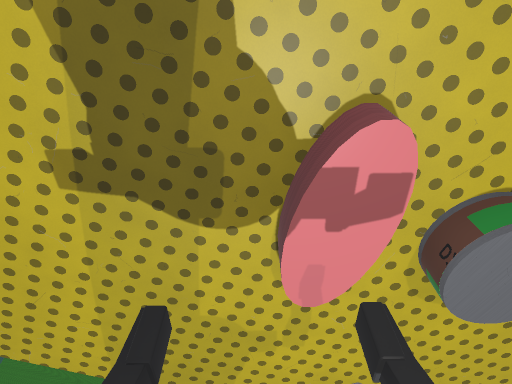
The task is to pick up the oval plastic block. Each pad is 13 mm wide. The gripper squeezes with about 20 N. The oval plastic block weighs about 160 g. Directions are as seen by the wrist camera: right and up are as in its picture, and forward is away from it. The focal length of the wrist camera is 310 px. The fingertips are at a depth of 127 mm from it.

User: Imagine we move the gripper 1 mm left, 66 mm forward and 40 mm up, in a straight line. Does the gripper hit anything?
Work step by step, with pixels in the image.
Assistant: Path of the gripper's tip: (263, 315) to (259, 209)
Height above the table: 86 mm to 9 mm
After 58 mm, a finger hits the oval plastic block at (330, 217).
Answer: Yes
